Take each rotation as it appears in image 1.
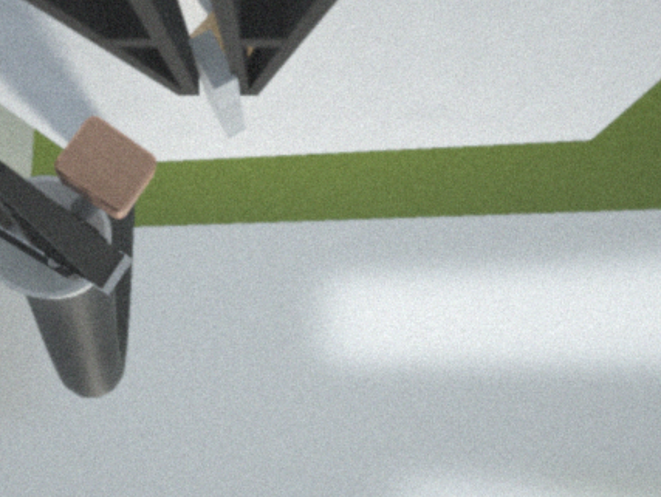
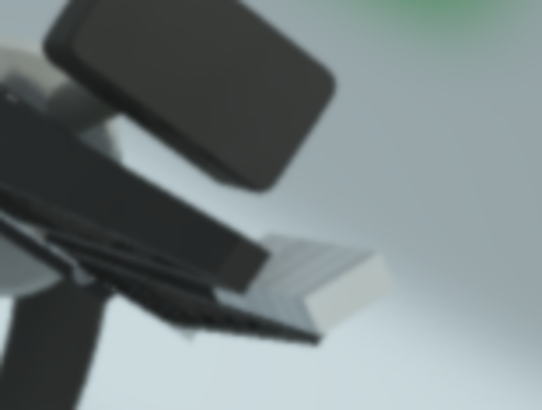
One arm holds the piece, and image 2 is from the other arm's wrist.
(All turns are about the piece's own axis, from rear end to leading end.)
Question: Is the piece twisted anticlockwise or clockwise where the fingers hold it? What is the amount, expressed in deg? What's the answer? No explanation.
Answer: Anticlockwise, 28°

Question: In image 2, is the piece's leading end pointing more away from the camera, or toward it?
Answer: Toward
